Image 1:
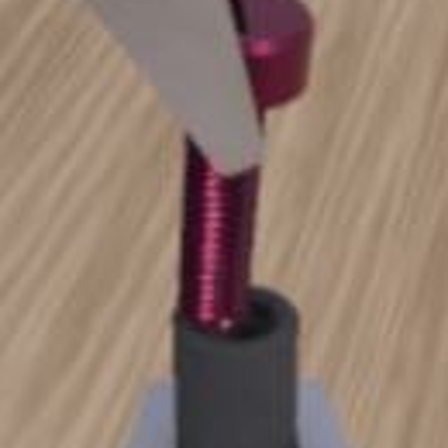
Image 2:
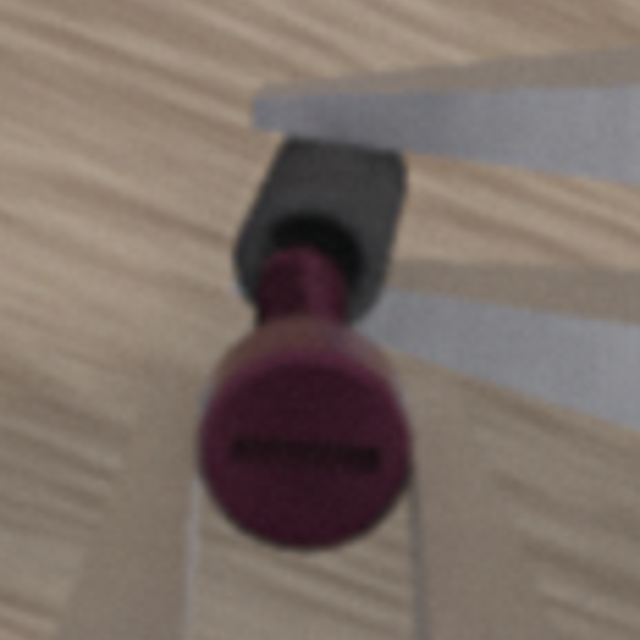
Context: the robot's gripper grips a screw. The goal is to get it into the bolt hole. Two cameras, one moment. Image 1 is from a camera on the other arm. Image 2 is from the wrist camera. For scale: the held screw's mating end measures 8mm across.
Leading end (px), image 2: [298, 292]
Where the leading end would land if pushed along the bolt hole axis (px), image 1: [212, 311]
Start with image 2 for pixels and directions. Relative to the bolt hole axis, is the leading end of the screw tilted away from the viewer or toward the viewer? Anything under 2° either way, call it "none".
Away
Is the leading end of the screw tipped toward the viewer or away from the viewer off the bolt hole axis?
Away
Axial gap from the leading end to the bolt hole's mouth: 0.7 mm
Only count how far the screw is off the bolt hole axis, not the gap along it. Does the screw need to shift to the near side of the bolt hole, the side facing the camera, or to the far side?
near
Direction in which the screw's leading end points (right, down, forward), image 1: [-0.06, 0.83, 0.55]
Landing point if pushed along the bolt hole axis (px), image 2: [299, 289]
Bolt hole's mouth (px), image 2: [309, 264]
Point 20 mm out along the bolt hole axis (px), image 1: [234, 143]
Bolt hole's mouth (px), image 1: [235, 313]
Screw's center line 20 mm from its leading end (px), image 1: [223, 147]
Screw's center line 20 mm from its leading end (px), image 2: [302, 376]
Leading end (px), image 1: [212, 306]
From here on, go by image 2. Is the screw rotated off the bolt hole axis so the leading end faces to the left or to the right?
Left
